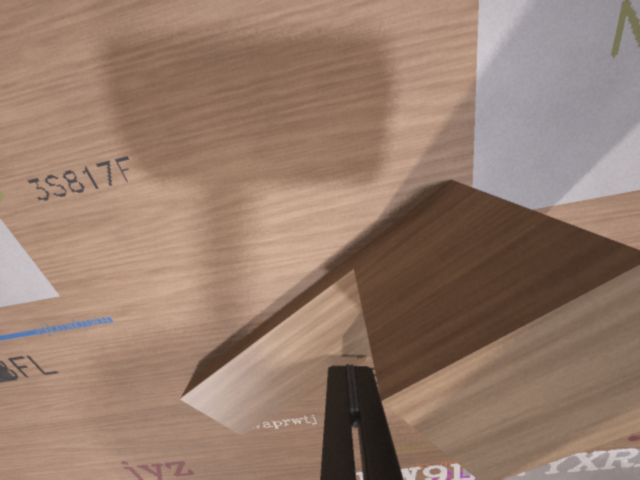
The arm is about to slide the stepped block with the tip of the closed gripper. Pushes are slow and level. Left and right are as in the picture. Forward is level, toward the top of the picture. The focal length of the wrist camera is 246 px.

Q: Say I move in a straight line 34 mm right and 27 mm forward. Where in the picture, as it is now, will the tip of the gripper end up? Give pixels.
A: [452, 320]

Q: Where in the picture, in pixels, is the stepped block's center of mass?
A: [393, 324]

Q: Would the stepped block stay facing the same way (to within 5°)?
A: No

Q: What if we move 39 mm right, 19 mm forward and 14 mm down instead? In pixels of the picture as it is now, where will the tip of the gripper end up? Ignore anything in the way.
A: [446, 312]
